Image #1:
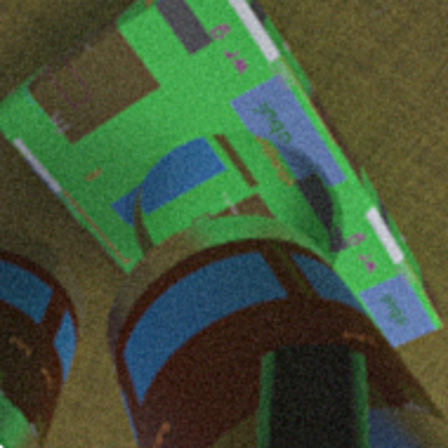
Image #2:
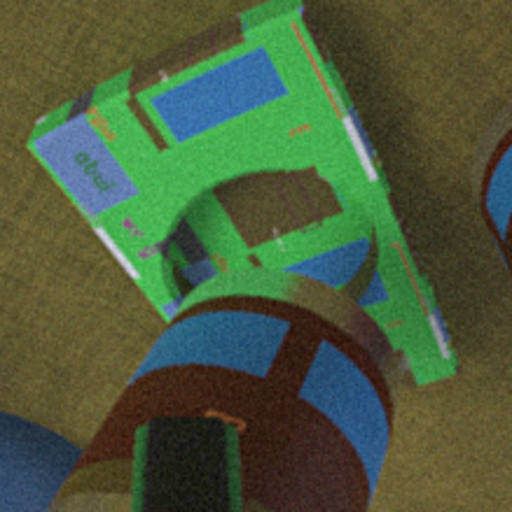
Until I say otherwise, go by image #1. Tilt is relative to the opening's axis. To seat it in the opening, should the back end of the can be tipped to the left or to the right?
left

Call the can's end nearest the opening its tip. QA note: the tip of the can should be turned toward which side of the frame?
Right

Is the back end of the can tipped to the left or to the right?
right
